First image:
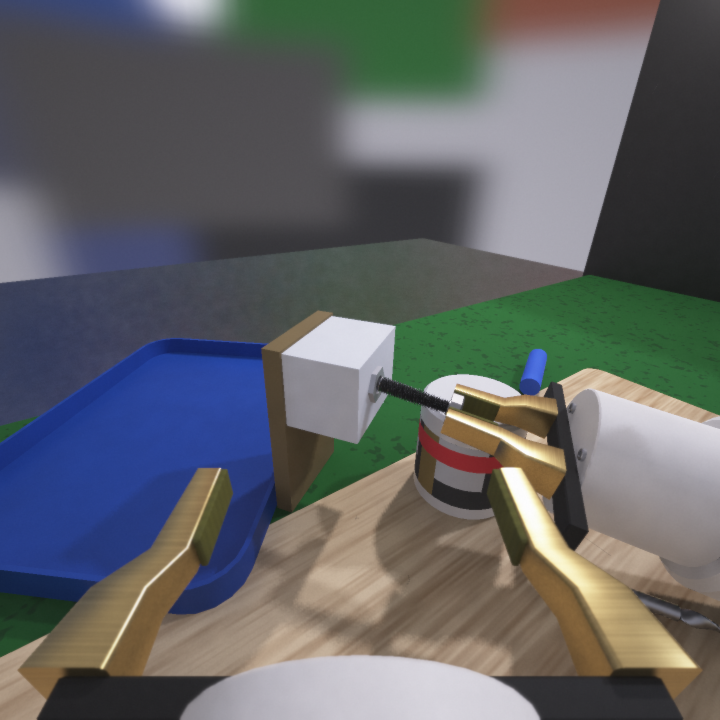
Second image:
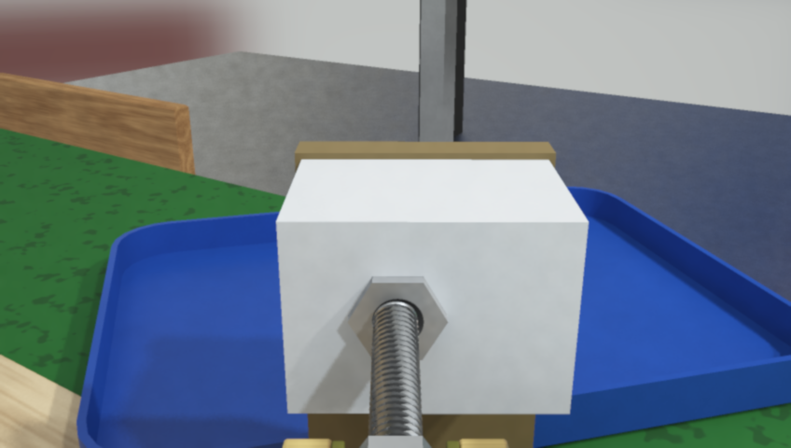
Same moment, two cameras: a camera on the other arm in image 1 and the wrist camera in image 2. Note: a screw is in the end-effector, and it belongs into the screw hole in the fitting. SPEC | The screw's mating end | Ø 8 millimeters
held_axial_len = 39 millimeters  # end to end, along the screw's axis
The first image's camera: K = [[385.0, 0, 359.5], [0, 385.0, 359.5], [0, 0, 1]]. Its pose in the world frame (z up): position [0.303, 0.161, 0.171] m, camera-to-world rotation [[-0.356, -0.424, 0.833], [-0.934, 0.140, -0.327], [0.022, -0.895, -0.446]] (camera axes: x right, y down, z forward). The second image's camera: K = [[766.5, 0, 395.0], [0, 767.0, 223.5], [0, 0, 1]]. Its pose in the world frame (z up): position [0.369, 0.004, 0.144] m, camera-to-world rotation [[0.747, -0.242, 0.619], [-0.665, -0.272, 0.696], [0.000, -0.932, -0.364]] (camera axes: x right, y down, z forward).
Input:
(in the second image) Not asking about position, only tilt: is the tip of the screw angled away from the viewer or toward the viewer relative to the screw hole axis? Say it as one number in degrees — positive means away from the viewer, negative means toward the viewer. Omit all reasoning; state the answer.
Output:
-9.3
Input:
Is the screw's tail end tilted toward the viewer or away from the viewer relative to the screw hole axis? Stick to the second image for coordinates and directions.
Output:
Away
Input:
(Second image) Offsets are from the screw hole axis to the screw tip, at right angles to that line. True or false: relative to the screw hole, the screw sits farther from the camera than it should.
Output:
False
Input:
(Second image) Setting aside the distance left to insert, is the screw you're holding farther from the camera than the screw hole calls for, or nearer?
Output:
Nearer
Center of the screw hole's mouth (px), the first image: (378, 384)
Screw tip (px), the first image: (380, 383)
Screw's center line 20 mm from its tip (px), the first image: (420, 397)
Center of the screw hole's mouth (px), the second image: (397, 322)
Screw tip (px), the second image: (395, 318)
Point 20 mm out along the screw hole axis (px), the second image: (397, 385)
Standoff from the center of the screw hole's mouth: 1 mm
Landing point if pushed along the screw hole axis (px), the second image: (395, 316)
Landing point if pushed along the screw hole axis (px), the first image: (378, 383)
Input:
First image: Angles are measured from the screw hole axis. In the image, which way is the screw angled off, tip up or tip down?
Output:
Tip up
